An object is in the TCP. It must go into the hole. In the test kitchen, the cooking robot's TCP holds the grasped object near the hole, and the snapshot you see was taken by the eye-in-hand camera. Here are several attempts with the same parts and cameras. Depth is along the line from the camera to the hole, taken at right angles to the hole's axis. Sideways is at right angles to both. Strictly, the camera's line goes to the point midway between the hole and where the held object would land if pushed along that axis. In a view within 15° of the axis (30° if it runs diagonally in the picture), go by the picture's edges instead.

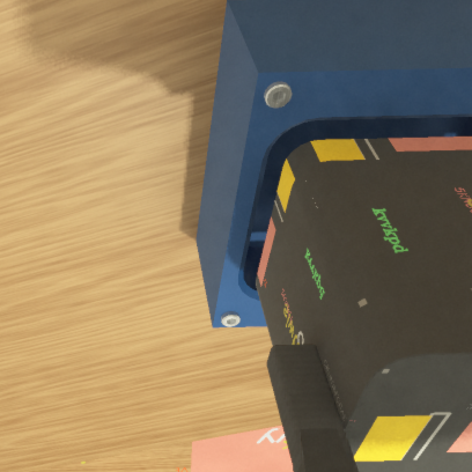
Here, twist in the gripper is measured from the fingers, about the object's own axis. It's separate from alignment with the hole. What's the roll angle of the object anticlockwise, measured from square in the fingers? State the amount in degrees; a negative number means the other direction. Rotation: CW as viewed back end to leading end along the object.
0

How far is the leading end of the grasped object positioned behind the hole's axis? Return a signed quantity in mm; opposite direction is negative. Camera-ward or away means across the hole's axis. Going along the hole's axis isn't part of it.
0.0

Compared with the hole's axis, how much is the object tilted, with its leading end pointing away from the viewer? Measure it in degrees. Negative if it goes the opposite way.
0

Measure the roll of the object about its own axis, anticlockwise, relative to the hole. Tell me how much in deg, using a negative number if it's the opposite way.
0

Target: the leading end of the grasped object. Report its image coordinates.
[370, 225]

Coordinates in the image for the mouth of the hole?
[367, 220]

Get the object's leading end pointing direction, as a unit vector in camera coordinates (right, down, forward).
[-0.01, -0.70, 0.71]

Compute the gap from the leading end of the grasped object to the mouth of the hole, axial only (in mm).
1.9 mm

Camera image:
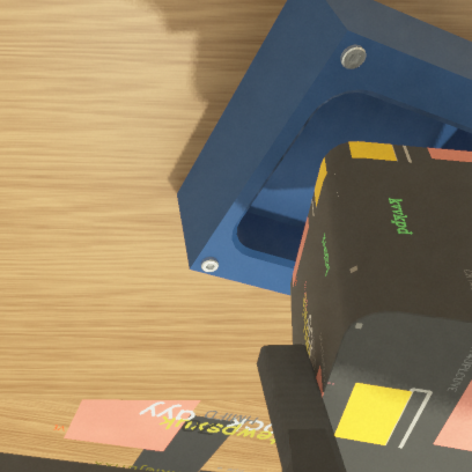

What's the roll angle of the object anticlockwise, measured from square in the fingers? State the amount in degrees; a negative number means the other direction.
-1

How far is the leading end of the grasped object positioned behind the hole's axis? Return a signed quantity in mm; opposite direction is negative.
-3.6

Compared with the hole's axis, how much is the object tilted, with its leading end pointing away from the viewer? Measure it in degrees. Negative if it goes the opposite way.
12

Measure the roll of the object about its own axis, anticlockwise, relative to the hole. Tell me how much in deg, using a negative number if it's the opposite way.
21

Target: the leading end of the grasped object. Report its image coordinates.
[408, 239]

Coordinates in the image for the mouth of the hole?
[360, 202]

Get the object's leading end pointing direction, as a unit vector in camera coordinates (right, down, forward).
[0.22, -0.62, 0.75]

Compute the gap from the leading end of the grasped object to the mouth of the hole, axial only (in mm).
26.4 mm
